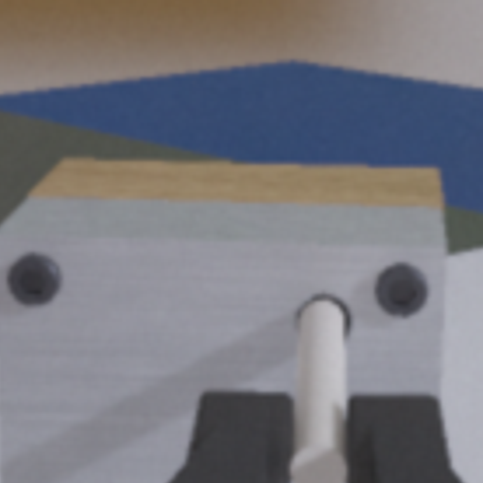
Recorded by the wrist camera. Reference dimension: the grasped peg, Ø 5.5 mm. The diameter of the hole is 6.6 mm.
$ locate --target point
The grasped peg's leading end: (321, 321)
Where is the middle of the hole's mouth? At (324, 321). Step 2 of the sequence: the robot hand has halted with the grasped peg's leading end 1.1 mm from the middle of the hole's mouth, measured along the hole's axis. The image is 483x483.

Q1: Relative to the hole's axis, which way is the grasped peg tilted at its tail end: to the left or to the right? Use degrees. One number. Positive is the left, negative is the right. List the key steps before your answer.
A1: Leading end at (321, 321)
30 mm back along its center line: (319, 402)
If it were straight, that would be at (310, 398)
The difference has a component of 9.8 px to the right
At about 9.12 px/mm, that's 9.8 / 9.12 = 1.1 mm
Its tail end leans asin(1.1 / 30) = 2° that way, so its leading end points to the left
Final answer: -2

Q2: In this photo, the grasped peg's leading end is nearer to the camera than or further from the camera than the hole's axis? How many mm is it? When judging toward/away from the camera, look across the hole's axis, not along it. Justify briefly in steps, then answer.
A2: Leading end at (321, 321), hole at (324, 321)
Gap along the axis ≈ 1.1 mm
Pushed straight in, it lands at (321, 319)
Its miss has a component of 1.9 px nearer to the camera
Scale that way ≈ 7.53 px/mm
Offset = 1.9 / 7.53 = 0.3 mm
Final answer: Nearer, 0.3 mm

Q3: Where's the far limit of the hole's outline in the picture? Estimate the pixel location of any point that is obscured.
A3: (320, 345)

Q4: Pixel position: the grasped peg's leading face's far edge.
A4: (318, 342)

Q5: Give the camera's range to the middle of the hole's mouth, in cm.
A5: 21.6 cm

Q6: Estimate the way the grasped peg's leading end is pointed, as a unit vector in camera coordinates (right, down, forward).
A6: [0.01, -0.26, 0.97]

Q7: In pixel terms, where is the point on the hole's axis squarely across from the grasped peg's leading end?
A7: (323, 323)
